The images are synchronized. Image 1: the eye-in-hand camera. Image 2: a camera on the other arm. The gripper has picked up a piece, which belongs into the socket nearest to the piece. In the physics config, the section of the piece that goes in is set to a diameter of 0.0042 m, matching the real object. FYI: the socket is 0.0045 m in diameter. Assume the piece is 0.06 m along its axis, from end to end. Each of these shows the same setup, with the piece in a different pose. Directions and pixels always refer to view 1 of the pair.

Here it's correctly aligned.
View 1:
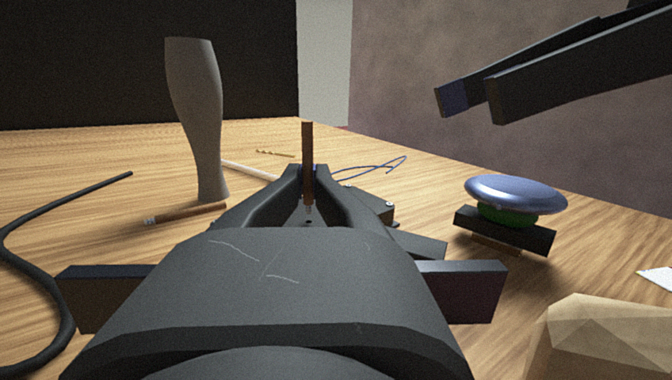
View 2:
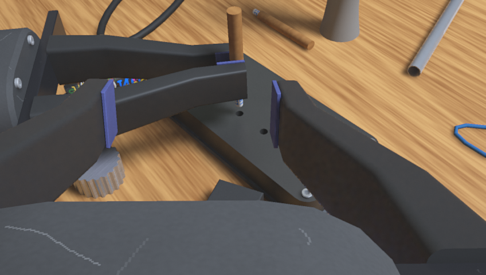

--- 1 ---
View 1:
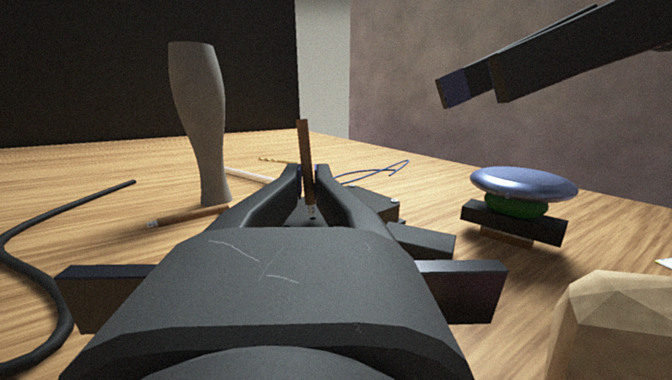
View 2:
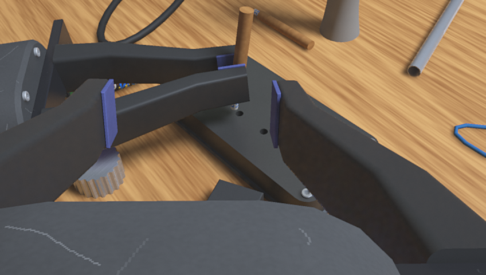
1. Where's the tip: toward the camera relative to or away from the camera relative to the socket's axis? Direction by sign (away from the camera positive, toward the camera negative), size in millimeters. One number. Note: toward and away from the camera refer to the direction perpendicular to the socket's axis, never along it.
-3

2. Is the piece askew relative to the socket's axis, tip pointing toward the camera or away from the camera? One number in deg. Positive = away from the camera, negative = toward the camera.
-9

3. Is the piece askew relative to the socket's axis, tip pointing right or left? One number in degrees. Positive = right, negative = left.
4
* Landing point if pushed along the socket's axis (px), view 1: (311, 220)

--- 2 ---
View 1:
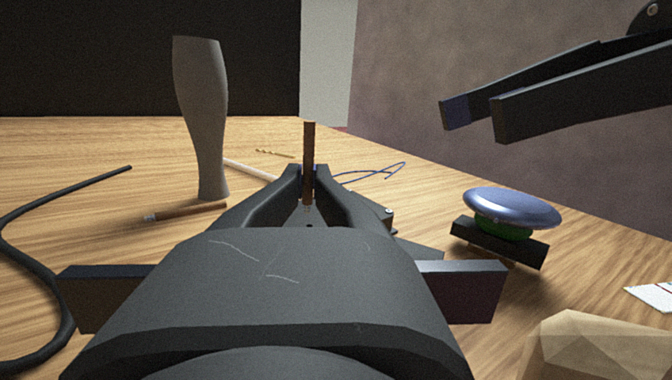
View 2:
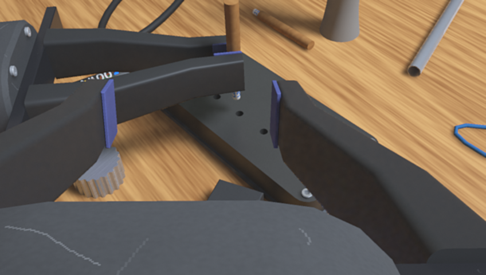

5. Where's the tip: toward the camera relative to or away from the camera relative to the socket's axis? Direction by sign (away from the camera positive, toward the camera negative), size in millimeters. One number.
-1

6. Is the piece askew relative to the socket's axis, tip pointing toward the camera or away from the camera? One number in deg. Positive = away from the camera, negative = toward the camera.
0

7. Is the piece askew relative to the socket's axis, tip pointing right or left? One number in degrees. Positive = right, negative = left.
0
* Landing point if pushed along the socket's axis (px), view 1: (306, 226)
